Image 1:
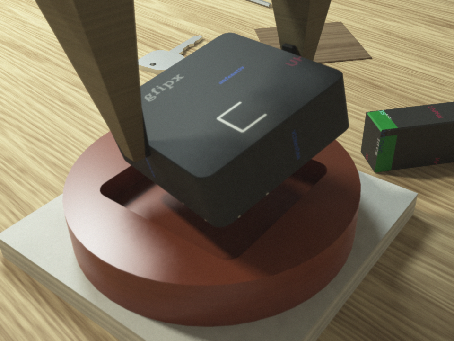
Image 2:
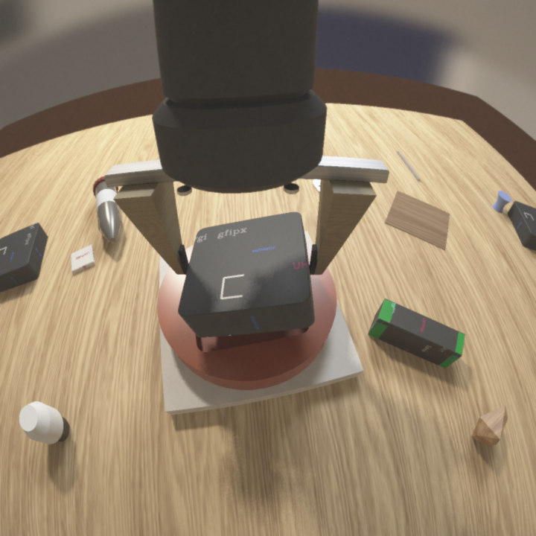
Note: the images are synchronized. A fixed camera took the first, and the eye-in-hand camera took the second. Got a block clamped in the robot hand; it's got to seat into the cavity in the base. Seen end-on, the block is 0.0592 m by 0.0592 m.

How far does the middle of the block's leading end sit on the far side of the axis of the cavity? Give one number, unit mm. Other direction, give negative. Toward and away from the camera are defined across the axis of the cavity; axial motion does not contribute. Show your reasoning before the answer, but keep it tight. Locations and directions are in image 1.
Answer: Image 1: lower end at (231, 141), cavity at (215, 178)
Image 2: lower end at (254, 284), cavity at (244, 295)
Let g be the gap along the axis, d the offset away from image 1's camera, and s the offset to the right in image 1
s ≈ 6.2 mm
In image 1 it looks 12.5 mm out along the axis: 0.8 g + 0.6 d - 0.01 s = 12.5
In image 2 it looks 5.6 mm across the axis (right is positive): 0.73 d + 0.69 s = 5.6
Solving: g = 14.3 mm, d = 1.8 mm
Answer: +1.8
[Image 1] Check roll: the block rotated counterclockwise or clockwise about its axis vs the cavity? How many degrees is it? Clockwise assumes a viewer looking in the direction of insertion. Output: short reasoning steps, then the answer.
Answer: Across its lower end, its midline runs from (164, 190) to (291, 97)
Matched to the cavity, that would run from (177, 198) to (278, 93)
So it's rolled about 13° clockwise
Answer: 13° clockwise
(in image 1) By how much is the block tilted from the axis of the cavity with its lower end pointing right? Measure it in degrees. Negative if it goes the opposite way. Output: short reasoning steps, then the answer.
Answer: Lower end at (231, 141)
20 mm back along its center line: (217, 94)
If it were straight, that would be at (230, 89)
The difference has a component of 13.2 px left
At about 3.09 px/mm, that's 13.2 / 3.09 = 4.3 mm
Its tail end leans asin(4.3 / 20) = 12° that way, so its lower end points right
Answer: +12
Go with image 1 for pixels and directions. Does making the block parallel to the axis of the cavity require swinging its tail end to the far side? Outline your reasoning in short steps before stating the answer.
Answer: If it were straight, the block would be seen about 57° from end-on
It's seen about 53° from end-on
Its tail end leans 57 - 53 = 4° to the near side, so its lower end points to the far side
Answer: yes
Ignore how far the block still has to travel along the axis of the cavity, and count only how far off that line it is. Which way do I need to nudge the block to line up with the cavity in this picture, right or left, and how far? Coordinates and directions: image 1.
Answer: Left, 6.2 mm
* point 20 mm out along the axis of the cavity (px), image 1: (213, 131)
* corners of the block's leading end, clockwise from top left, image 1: (119, 157), (239, 75), (355, 124), (221, 233)
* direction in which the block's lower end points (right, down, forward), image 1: [0.24, 0.73, 0.64]
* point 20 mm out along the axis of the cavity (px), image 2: (242, 274)
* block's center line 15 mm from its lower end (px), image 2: (246, 265)
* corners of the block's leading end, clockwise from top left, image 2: (209, 253), (305, 237), (315, 327), (194, 338)
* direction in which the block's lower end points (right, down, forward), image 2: [0.22, 0.65, 0.73]
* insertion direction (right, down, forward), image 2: [0.00, 0.62, 0.79]
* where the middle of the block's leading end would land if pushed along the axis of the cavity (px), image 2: (255, 298)
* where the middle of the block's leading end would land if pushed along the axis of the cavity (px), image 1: (232, 174)
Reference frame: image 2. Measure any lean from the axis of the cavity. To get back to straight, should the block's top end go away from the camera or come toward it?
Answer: Toward
